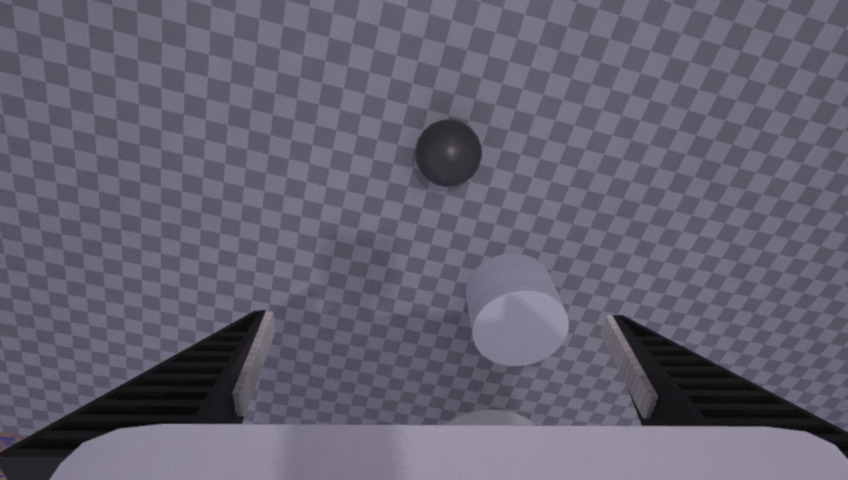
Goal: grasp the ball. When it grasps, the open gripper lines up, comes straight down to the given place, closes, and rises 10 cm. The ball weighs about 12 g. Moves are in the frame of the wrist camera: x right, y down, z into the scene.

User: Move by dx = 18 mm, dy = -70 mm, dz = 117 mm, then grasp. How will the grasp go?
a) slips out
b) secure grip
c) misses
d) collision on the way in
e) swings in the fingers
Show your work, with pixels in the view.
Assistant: Open fingertips: [379, 143] and [555, 148]
Their height above the table: 15 mm
Way in: clear.
The fingers overlap it by 19 mm from their tips.
Width at the pads: 33 mm
Once gripped, the pads press on it head-on.
Weight: about 12 g
Center of mass: [448, 153], 4 mm horizontally from the middle of where it's gripped
The pads can hold that.
Answer: b
